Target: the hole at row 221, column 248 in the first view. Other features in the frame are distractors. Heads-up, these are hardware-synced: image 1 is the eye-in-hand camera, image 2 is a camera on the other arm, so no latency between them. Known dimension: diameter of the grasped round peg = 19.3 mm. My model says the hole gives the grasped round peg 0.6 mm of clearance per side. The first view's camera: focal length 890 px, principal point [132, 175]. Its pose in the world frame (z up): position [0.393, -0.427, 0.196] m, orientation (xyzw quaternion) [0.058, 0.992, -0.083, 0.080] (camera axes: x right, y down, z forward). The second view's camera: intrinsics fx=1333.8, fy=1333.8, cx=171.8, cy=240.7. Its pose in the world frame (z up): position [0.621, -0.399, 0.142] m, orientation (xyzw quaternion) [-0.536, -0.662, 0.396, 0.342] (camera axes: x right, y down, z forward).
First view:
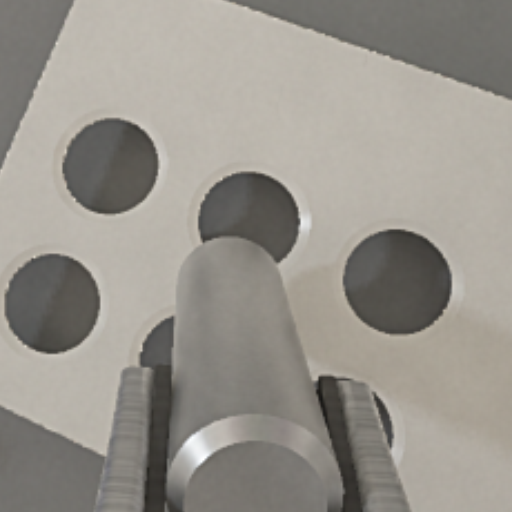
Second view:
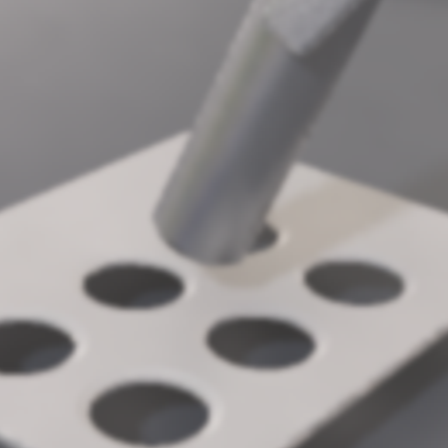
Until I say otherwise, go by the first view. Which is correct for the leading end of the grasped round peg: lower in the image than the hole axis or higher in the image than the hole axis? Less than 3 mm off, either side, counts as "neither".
Lower

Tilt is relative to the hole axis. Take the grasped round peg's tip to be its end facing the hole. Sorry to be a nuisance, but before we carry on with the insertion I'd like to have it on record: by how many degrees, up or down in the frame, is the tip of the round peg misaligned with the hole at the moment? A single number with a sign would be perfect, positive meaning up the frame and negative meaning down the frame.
+21°

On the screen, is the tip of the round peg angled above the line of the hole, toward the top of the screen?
Yes

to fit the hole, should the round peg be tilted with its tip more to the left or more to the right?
right

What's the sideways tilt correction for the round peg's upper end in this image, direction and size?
Left, 5°

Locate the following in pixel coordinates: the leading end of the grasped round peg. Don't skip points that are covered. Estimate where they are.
[228, 283]

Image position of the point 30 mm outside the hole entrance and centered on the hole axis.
[240, 202]

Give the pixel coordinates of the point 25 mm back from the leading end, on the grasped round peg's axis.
[234, 336]

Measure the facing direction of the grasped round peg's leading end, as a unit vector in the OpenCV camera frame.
[0.07, -0.21, 0.97]

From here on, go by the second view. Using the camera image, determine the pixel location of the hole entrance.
[134, 279]

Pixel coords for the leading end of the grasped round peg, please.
[194, 243]

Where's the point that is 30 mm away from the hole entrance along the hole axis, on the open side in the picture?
[136, 137]

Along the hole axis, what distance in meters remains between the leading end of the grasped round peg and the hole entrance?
0.0119 m

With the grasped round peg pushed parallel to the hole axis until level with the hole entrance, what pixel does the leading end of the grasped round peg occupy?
[192, 298]

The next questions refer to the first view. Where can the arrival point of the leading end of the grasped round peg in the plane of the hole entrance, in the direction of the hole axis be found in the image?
[232, 285]

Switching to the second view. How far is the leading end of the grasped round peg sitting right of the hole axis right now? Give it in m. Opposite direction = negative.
0.0114

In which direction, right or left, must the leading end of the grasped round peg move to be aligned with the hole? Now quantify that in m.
0.0114 m left

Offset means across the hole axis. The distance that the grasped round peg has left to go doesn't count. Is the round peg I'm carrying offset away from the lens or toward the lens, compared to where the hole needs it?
It's offset toward the lens.

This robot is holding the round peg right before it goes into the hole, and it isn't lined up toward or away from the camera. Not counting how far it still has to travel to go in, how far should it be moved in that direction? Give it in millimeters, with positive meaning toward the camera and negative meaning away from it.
-6.8 mm
